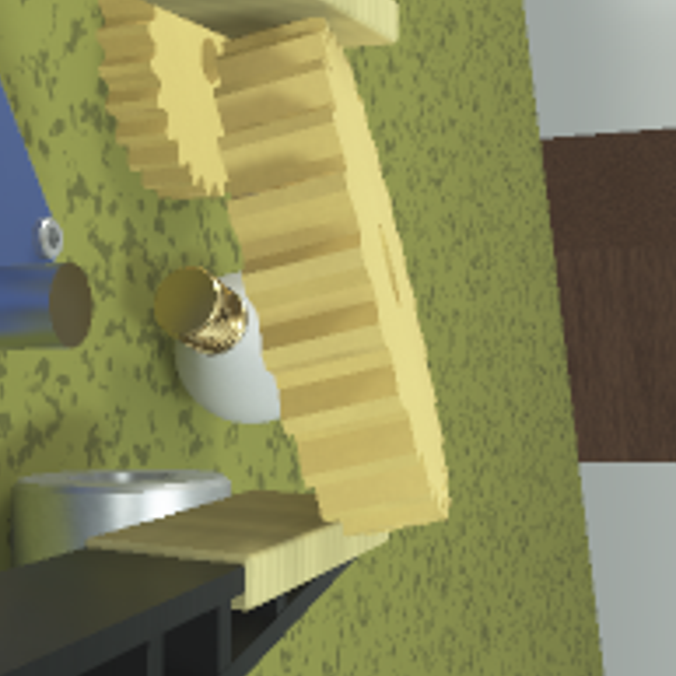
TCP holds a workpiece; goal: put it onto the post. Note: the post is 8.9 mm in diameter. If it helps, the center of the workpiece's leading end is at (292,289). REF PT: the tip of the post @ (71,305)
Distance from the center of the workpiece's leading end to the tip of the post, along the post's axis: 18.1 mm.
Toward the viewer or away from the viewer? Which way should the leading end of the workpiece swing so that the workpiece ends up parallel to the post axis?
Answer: Away
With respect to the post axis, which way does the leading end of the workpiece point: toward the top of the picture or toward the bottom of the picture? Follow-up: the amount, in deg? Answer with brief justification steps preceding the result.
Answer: Leading end at (292,289)
10 mm back along its center line: (381,267)
If it were straight, that would be at (380,285)
The difference has a component of 18.2 px toward the top of the picture
At about 9.26 px/mm, that's 18.2 / 9.26 = 2.0 mm
Its tail end leans asin(2.0 / 10) = 12° that way, so its leading end points toward the bottom of the picture
Answer: 12° down
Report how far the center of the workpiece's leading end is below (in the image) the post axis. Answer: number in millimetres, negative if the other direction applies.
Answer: -0.8
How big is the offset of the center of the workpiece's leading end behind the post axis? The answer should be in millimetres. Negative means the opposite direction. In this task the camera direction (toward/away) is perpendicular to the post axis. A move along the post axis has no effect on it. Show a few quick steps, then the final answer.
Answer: Leading end at (292,289), post at (71,305)
Gap along the axis ≈ 18.1 mm
Pushed straight on, it lands at (146,294)
Its miss has a component of 74.9 px away from the viewer
Scale that way ≈ 4.35 px/mm
Offset = 74.9 / 4.35 = 17.2 mm
Answer: 17.2
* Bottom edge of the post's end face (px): (73,348)
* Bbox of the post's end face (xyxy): [49, 262, 92, 348]
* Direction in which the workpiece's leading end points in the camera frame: [-0.95, 0.23, 0.20]
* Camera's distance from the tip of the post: 13.4 cm
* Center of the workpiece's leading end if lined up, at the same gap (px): (232,299)
